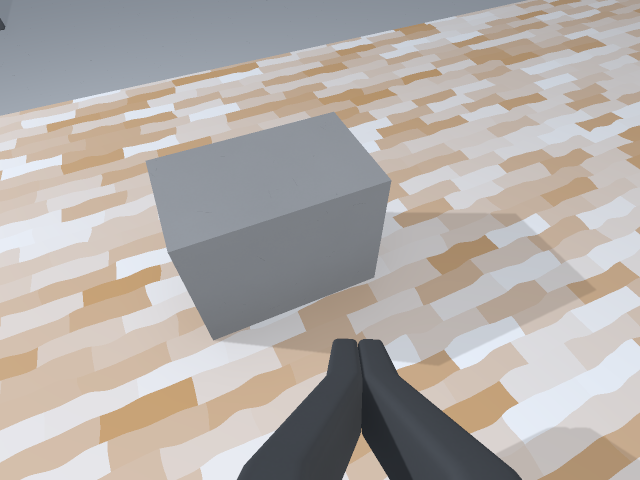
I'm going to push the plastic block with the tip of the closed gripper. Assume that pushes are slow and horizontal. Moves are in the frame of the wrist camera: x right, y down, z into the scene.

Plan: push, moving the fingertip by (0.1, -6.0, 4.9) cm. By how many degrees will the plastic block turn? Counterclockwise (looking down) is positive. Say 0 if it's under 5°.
21

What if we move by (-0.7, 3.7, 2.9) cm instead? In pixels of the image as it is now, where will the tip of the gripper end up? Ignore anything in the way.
(333, 432)

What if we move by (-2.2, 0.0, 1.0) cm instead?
(294, 359)

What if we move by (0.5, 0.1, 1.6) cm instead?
(366, 356)

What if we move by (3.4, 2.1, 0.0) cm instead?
(457, 429)

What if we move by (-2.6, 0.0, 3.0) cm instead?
(286, 344)

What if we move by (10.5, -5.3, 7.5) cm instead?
(539, 221)

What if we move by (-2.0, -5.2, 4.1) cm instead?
(303, 221)

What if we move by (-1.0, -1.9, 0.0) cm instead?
(327, 313)
